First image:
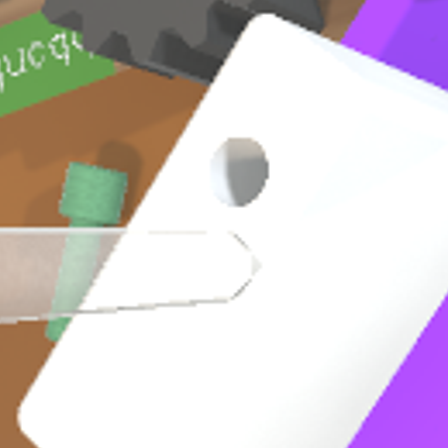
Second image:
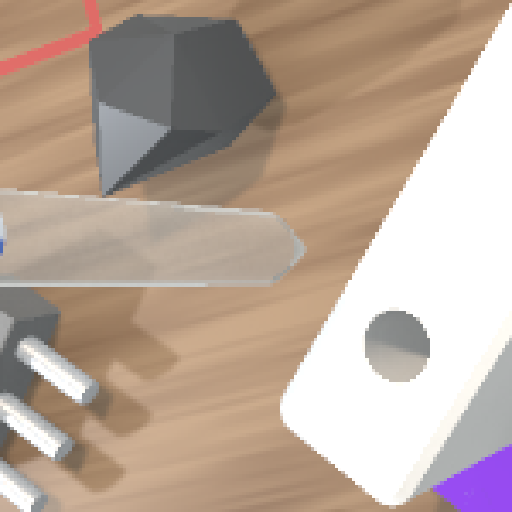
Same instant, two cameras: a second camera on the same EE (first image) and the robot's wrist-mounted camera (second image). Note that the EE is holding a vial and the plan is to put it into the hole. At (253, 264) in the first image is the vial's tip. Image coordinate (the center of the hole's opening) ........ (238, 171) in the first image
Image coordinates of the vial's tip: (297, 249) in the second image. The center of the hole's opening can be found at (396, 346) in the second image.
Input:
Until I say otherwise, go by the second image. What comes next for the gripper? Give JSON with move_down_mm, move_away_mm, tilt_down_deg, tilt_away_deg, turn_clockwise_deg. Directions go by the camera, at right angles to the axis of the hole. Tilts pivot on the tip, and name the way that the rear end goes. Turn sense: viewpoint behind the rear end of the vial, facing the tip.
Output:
{"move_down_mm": 13.2, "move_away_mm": -5.2, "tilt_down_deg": 6, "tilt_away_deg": -1, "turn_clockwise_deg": 0}
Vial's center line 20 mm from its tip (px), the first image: (149, 269)
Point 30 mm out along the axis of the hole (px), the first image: (73, 131)
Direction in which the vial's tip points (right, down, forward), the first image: [0.39, -0.03, 0.92]
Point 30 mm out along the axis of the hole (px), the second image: (261, 389)
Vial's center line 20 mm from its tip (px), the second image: (191, 245)
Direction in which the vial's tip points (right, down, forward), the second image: [0.41, 0.03, 0.91]
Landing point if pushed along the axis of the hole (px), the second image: (332, 244)
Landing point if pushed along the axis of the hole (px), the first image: (291, 270)
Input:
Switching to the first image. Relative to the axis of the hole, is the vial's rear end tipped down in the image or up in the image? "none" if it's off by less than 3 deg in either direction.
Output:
Down
